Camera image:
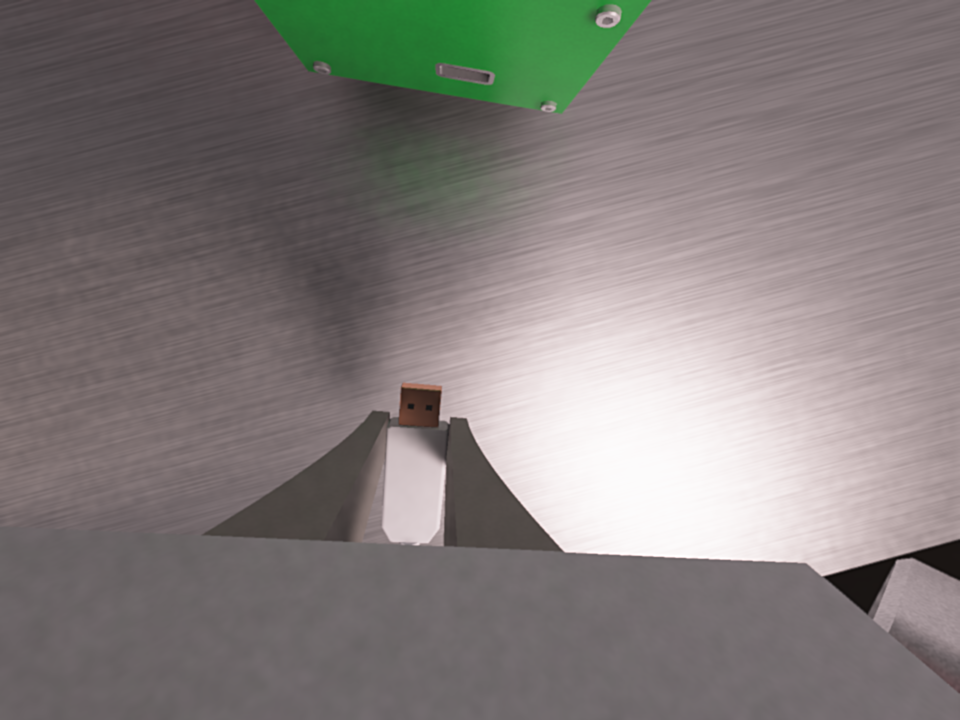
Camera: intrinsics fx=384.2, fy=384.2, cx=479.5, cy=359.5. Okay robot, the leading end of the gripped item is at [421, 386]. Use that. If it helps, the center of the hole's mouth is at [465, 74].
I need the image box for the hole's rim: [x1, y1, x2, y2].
[440, 64, 490, 82]
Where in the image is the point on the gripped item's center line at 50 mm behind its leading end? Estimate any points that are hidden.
[410, 529]
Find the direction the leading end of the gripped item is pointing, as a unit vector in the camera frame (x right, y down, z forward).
[0.11, -0.96, -0.26]
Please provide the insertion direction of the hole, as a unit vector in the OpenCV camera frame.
[0.12, -0.96, -0.25]
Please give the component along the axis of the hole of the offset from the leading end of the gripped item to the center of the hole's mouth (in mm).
83.5 mm
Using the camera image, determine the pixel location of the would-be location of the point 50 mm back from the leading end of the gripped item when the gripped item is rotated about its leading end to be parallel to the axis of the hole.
[409, 529]
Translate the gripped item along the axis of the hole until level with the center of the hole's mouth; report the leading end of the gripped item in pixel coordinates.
[449, 60]
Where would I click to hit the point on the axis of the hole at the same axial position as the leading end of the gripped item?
[435, 381]
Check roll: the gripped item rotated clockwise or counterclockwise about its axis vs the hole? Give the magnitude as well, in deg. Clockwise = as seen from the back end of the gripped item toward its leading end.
0.0°
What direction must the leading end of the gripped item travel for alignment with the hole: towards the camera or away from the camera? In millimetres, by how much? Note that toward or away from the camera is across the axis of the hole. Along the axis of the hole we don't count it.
away, 5.9 mm
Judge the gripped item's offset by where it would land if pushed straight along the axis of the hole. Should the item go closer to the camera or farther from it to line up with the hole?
Farther
